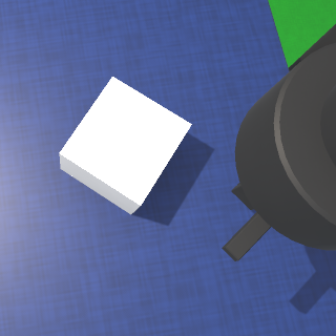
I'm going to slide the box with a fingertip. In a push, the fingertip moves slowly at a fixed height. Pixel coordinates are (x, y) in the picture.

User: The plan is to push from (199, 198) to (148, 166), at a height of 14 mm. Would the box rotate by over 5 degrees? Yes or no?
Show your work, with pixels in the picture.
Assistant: In the picture, it goes mostly left.
The center of mass is at (122, 147). Projected to the push's height, it's at (120, 151).
The push's line passes through the center of mass.
Pushing left, through the center of mass, slides it with almost no turn.
Answer: No
